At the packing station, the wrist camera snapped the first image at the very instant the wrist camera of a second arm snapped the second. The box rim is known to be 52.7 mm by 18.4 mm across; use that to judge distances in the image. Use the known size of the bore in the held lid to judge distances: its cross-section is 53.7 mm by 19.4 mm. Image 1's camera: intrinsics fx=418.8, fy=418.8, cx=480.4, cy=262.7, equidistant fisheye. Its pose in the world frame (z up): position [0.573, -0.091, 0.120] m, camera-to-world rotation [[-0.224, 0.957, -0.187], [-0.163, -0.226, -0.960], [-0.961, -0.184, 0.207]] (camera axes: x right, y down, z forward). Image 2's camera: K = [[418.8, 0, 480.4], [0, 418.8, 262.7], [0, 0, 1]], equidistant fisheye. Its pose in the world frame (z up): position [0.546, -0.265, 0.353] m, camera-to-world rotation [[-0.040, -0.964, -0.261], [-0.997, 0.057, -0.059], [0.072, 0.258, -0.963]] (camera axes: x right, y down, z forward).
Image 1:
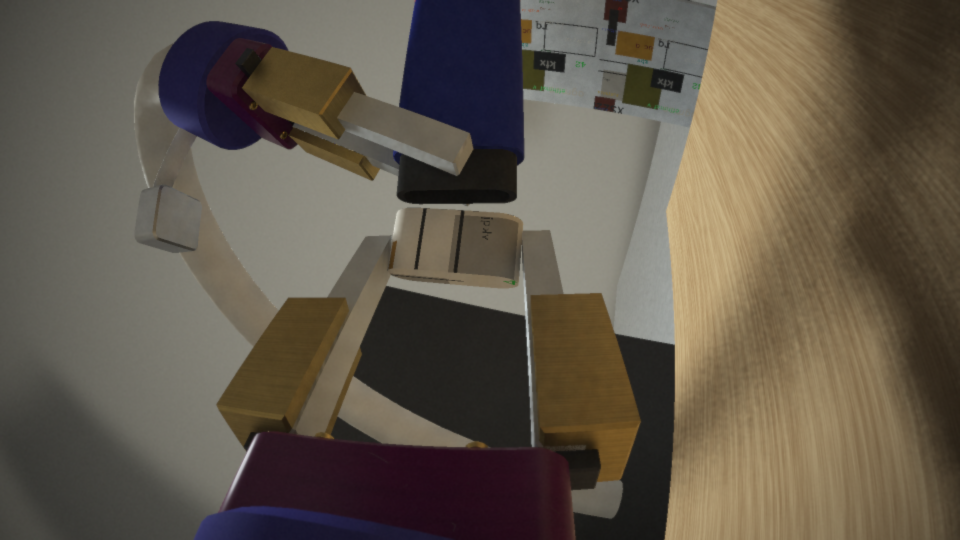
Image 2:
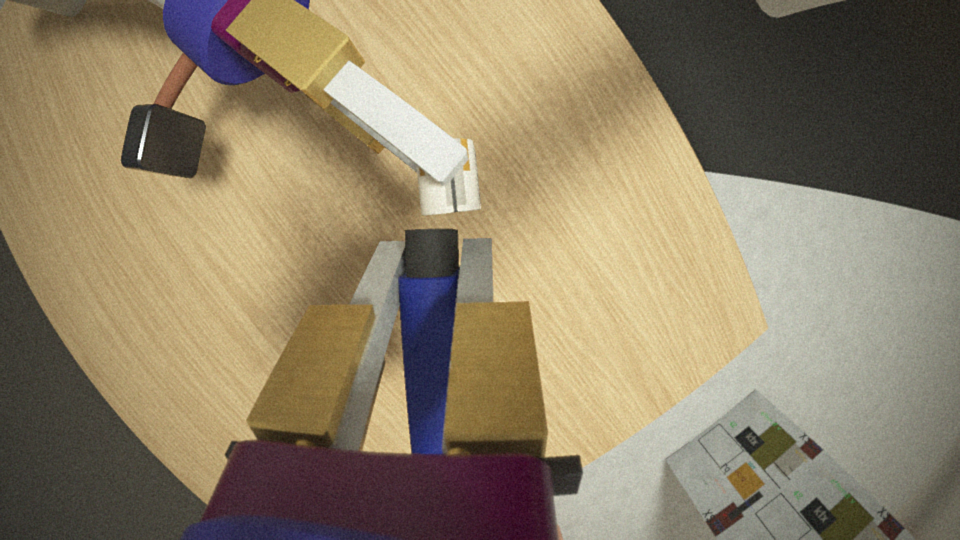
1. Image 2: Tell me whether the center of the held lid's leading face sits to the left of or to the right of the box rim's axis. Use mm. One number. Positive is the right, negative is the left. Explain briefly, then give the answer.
Leading end at [454, 211], box rim at [433, 229]
Gap along the axis ≈ 7.5 mm
Pushed straight on, it lands at [454, 229]
Its miss has a component of 20.8 px to the right
Scale that way ≈ 2.28 px/mm
Offset = 20.8 / 2.28 = 9.1 mm
Answer: 9.1
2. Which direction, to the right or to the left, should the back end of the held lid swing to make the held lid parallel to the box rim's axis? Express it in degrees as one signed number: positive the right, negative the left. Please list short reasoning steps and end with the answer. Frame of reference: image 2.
Leading end at [454, 211]
10 mm back along its center line: [451, 189]
If it were straight, that would be at [453, 189]
The difference has a component of 1.7 px to the left
At about 2.28 px/mm, that's 1.7 / 2.28 = 0.7 mm
Its back end leans asin(0.7 / 10) = 4° that way, so its leading end points to the right
Answer: 4
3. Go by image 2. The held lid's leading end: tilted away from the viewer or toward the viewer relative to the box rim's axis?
away
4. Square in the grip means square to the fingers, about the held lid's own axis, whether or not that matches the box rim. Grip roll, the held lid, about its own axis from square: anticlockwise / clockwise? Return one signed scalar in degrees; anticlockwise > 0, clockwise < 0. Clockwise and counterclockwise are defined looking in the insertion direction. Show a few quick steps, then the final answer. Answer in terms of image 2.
Across its leading end, its midline runs from [428, 214] to [480, 209]
Square in the fingers, that would run from [428, 214] to [480, 209]
So it's rolled about 0°
Answer: 0
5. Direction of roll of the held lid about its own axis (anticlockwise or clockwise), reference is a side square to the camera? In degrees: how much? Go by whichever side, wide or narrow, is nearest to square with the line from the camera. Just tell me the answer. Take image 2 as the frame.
clockwise, 5 degrees
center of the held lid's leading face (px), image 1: [459, 219]
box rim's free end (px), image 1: [456, 196]
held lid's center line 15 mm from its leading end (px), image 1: [455, 251]
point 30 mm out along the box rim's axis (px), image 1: [453, 264]
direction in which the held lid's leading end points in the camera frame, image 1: [0.10, -0.96, 0.26]
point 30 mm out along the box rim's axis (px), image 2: [432, 162]
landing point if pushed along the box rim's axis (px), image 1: [460, 203]
